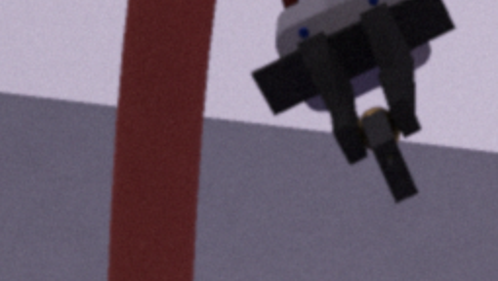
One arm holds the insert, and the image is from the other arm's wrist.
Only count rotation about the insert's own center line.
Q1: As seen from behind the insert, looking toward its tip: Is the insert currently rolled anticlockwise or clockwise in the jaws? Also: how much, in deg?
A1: Anticlockwise, 3 degrees
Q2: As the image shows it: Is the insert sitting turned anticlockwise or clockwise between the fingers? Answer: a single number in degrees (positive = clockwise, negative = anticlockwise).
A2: 3
